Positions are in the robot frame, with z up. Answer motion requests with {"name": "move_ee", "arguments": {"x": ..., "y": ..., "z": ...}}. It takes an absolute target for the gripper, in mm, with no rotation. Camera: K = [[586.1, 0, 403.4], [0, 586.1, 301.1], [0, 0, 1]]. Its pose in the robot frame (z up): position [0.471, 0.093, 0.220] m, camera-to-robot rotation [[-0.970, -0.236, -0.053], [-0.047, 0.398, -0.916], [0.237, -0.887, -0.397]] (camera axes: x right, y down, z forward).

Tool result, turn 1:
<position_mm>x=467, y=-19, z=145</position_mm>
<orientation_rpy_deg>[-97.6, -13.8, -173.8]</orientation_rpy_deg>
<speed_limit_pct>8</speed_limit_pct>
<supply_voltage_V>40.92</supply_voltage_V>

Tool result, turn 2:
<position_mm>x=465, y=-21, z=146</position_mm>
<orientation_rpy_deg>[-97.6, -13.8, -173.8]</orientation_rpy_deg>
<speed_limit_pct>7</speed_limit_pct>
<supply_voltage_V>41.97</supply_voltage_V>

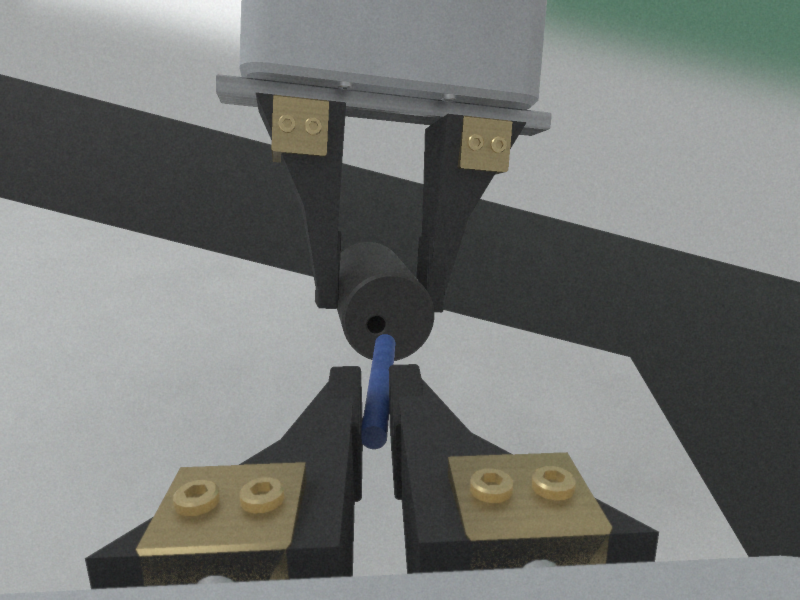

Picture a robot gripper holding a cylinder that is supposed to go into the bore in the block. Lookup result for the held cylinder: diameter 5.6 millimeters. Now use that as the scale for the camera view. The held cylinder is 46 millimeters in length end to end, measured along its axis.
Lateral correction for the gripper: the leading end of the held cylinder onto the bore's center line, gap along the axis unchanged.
{"name": "move_ee", "arguments": {"x": 463, "y": -21, "z": 143}}
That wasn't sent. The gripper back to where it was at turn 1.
{"name": "move_ee", "arguments": {"x": 467, "y": -19, "z": 145}}
